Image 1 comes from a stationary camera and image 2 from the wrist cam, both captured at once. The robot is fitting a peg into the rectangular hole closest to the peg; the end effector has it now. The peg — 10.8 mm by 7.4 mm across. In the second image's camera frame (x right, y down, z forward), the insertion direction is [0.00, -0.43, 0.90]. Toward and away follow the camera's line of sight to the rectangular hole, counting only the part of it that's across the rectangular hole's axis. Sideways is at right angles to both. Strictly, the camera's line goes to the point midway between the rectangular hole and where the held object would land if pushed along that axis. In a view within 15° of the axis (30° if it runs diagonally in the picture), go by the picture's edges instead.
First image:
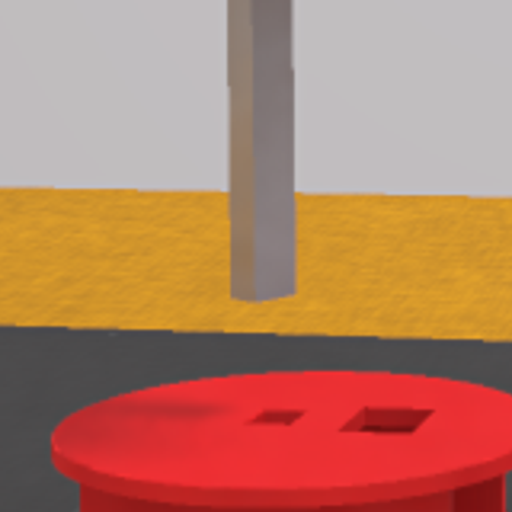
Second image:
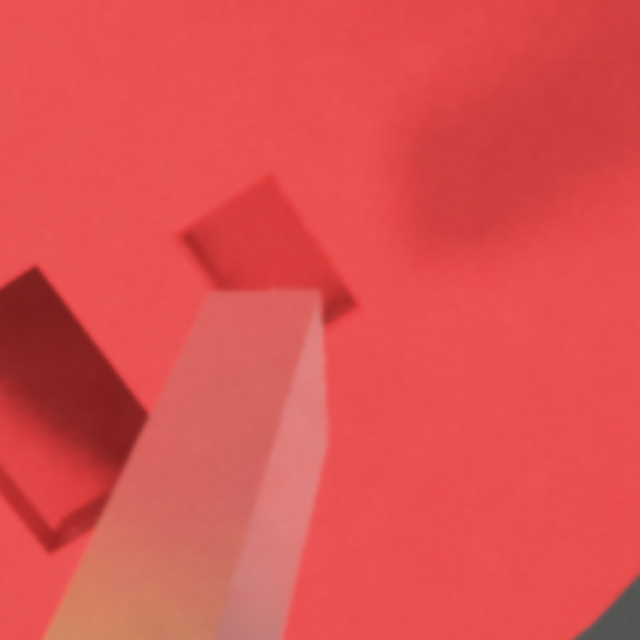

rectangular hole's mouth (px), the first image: (276, 416)
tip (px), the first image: (263, 296)
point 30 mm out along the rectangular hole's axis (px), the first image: (275, 264)
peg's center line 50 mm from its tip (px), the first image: (260, 44)
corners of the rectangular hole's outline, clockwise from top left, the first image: (245, 422), (263, 408), (306, 410), (289, 424)
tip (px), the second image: (269, 367)
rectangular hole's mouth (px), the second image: (269, 273)
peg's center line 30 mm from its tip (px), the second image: (204, 558)
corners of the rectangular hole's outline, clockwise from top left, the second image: (179, 237), (270, 178), (359, 308), (268, 363)
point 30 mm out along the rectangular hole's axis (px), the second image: (210, 409)
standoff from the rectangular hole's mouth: 23.4 mm
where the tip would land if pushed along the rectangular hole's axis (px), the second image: (307, 266)
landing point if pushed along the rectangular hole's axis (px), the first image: (264, 414)

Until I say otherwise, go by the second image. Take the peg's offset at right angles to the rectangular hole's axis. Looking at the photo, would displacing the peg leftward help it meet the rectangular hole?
Yes

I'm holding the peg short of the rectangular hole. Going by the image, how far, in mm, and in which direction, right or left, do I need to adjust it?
2.5 mm, left

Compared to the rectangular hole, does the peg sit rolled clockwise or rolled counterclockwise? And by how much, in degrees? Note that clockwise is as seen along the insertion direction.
clockwise, 32°

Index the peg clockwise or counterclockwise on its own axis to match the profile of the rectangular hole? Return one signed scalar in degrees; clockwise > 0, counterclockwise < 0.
-32

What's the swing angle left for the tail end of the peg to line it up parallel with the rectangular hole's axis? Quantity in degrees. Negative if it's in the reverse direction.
1

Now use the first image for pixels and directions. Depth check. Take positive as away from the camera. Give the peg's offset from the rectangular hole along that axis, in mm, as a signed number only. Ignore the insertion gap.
+1.9

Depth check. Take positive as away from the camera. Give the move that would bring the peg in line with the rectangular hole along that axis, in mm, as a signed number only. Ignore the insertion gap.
-1.9

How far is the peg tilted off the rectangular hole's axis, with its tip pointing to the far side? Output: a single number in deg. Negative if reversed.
-1
